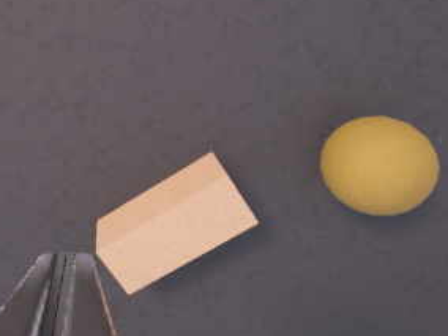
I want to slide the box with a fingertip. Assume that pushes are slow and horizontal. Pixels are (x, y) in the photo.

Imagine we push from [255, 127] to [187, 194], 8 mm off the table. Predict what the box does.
It slides along with almost no turn.
